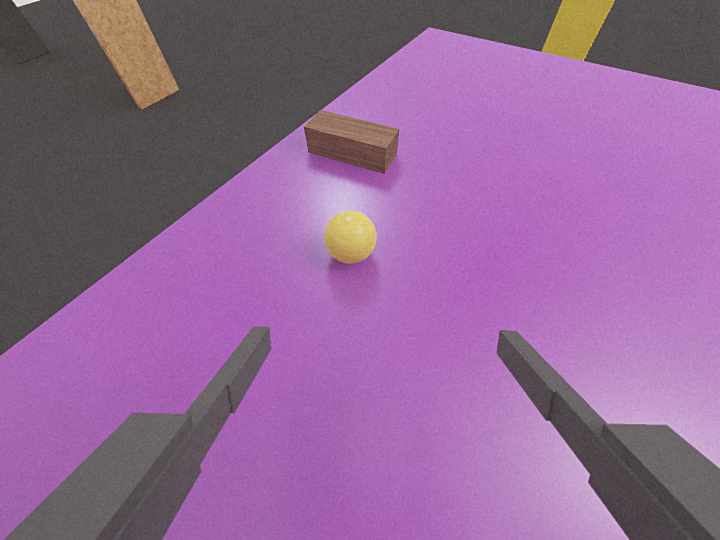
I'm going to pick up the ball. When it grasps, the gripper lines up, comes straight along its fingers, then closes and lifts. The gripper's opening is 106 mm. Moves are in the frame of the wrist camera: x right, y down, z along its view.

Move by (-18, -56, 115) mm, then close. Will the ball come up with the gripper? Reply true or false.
true
